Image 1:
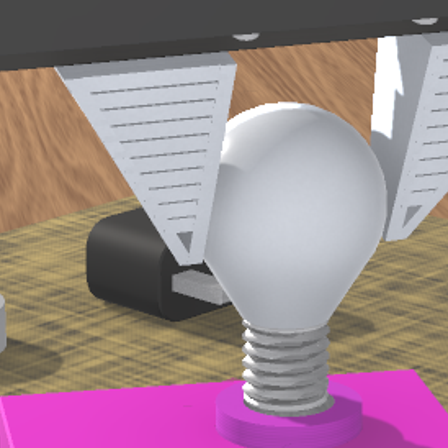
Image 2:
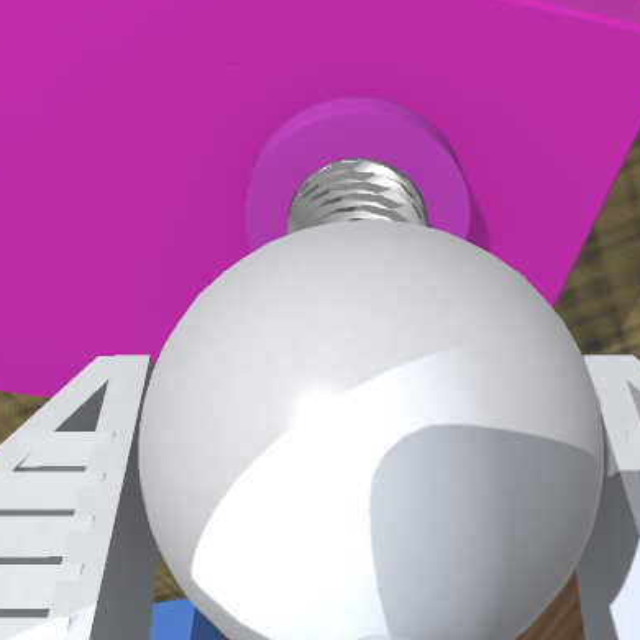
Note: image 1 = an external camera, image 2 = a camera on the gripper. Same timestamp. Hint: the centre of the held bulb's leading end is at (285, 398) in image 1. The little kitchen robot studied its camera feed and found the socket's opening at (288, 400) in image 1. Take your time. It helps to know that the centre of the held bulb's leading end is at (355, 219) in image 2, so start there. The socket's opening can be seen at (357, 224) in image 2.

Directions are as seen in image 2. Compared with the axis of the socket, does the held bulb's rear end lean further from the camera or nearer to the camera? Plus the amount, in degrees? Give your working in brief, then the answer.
If it were straight, the held bulb would be seen about 29° from end-on
It's seen about 29° from end-on
Its rear end leans 29 - 29 = 0°
Answer: 0°

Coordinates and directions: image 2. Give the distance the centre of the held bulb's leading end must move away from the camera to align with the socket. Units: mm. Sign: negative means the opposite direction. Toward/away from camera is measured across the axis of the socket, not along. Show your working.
Image 2: leading end at (355, 219), socket at (357, 224)
Image 1: leading end at (285, 398), socket at (288, 400)
Let g be the gap along the axis, d the offset away from image 2's camera, and s the offset to the right in image 2
s ≈ -0.2 mm
In image 2 it looks -0.7 mm out along the axis: 0.49 g + 0.87 d = -0.7
In image 1 it looks 0.4 mm out along the axis: 0.94 g - 0.31 d + 0.16 s = 0.4
Solving: g = 0.2 mm, d = -0.9 mm
Answer: 0.9

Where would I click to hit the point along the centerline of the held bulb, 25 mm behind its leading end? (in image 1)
(286, 274)

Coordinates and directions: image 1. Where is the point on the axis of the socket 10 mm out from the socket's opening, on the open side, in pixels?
(288, 351)

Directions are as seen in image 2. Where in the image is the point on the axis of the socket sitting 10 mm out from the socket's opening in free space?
(360, 268)

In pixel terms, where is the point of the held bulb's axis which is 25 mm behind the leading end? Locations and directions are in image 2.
(362, 344)

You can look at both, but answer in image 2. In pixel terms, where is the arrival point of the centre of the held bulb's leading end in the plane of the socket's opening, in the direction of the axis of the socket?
(355, 218)

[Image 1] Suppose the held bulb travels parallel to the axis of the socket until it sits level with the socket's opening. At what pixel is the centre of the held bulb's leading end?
(285, 399)

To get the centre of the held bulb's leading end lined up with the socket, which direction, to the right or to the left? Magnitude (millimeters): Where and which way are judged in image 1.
0.6 mm right

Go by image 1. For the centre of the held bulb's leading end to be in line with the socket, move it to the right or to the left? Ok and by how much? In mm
0.6 mm right
